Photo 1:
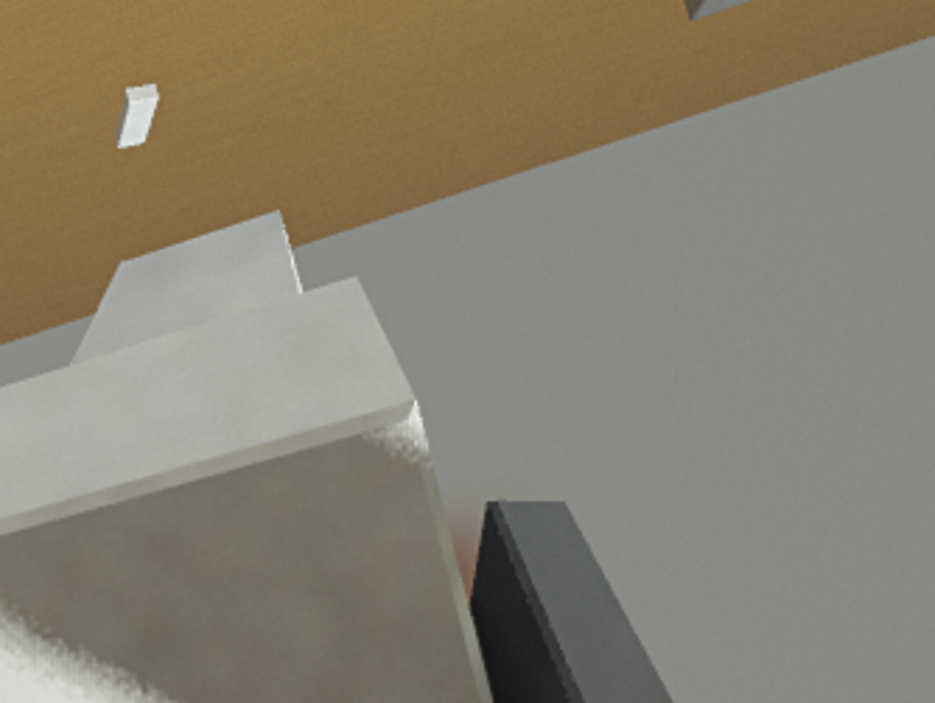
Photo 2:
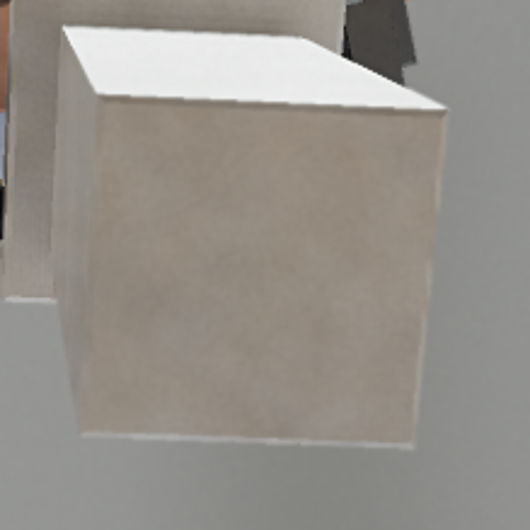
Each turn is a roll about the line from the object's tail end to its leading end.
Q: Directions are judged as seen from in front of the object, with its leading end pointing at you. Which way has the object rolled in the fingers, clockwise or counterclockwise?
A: clockwise

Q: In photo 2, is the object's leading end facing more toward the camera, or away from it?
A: toward

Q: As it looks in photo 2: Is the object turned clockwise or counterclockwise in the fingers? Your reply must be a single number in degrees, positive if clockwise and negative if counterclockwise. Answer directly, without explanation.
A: 18

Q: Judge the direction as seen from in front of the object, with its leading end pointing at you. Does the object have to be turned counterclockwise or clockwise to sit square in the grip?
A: counterclockwise
